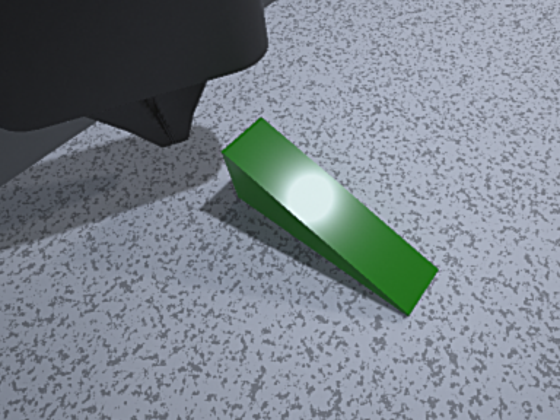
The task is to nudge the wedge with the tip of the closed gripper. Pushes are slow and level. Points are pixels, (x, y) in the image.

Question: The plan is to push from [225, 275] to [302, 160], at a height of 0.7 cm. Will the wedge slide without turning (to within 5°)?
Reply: No
